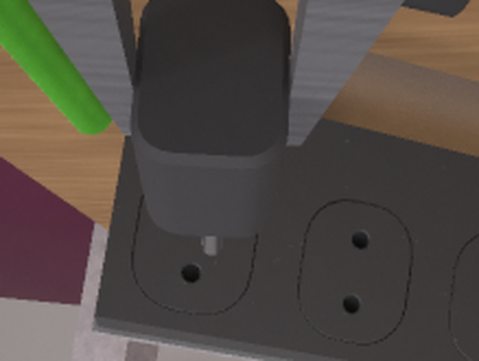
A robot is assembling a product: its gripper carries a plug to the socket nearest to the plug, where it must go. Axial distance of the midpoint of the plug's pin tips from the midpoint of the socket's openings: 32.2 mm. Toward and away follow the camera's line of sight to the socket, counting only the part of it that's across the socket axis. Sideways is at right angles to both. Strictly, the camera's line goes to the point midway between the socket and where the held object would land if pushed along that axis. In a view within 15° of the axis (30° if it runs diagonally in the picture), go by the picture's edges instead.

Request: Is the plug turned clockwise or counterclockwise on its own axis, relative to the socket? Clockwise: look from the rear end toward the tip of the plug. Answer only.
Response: Counterclockwise

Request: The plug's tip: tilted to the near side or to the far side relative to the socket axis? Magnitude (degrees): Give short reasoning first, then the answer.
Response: Tip at (214, 207)
30 mm back along its center line: (213, 117)
If it were straight, that would be at (238, 152)
The difference has a component of 22.6 px to the far side
At about 5.49 px/mm, that's 22.6 / 5.49 = 4.1 mm
Its rear end leans asin(4.1 / 30) = 8° that way, so its tip points to the near side
Final answer: 8° to the near side

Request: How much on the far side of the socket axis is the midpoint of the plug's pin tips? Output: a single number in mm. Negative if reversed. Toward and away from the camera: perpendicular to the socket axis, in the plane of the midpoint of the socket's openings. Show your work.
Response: Tip at (214, 207), socket at (196, 238)
Gap along the axis ≈ 32.2 mm
Pushed straight in, it lands at (197, 245)
Its miss has a component of 5.7 px to the near side
Scale that way ≈ 3.56 px/mm
Offset = 5.7 / 3.56 = 1.6 mm
Final answer: -1.6

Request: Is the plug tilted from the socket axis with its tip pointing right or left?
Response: Right

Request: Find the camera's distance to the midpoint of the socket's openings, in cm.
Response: 17.1 cm
